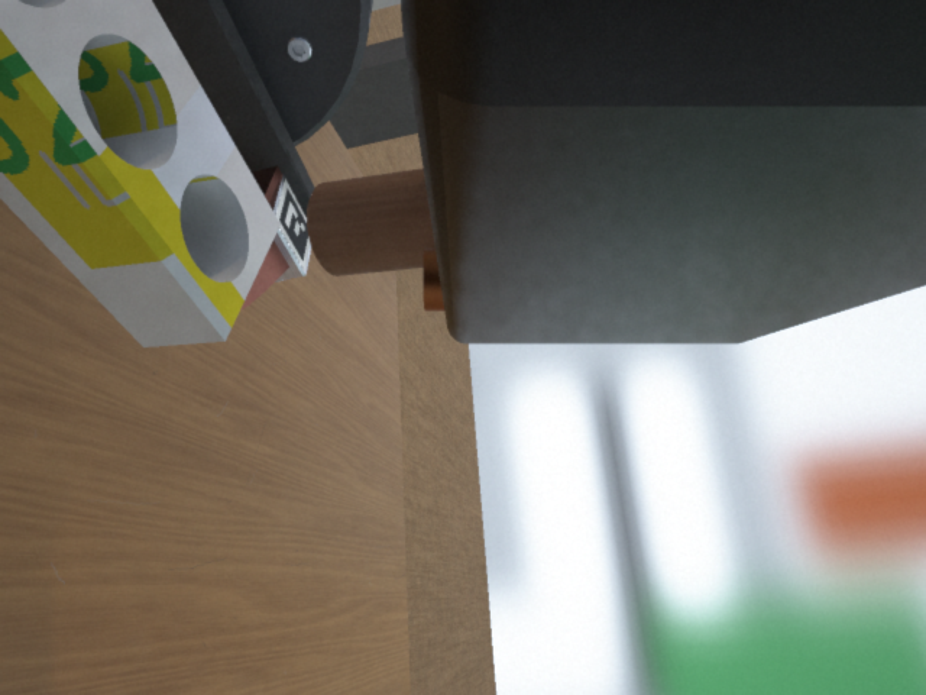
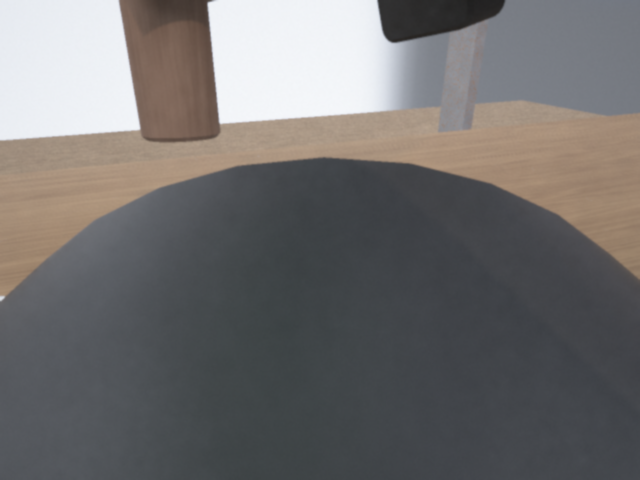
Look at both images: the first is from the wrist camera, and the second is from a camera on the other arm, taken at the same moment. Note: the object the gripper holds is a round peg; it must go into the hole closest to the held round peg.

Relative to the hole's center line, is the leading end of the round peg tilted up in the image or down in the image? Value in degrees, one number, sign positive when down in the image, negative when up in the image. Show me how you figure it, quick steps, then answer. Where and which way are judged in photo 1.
Leading end at (327, 230)
10 mm back along its center line: (383, 223)
If it were straight, that would be at (383, 223)
The difference has a component of 0.0 px down in the image
At about 6.38 px/mm, that's 0.0 / 6.38 = 0.0 mm
Its rear end leans asin(0.0 / 10) = 0° that way
Answer: 0
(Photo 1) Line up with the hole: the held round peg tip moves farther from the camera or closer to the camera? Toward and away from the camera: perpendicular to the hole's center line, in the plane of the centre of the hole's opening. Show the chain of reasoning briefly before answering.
Photo 1: leading end at (327, 230), hole at (217, 229)
Photo 2: leading end at (182, 138), hole at (223, 207)
Let g be the gap along the axis, d the offset away from photo 1's camera, and s the offset downward in photo 1
s ≈ 2.4 mm
In photo 1 it looks 16.6 mm out along the axis: 0.82 g + 0.57 d - 0.01 s = 16.6
In photo 2 it looks 14.4 mm out along the axis: 0.96 g - 0.17 d + 0.21 s = 14.4
Solving: g = 15.7 mm, d = 6.6 mm
Answer: Closer
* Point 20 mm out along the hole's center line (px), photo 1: (331, 214)
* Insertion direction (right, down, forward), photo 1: [-0.96, 0.06, 0.26]
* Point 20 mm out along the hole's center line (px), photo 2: (214, 113)
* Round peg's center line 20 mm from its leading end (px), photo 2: (167, 26)
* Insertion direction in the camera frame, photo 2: [0.01, 0.93, 0.36]
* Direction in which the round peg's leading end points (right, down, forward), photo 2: [0.01, 0.93, 0.36]
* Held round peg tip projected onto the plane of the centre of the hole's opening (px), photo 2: (192, 212)
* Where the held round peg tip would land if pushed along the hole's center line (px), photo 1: (244, 240)
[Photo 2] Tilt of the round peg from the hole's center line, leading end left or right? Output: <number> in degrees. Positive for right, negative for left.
0
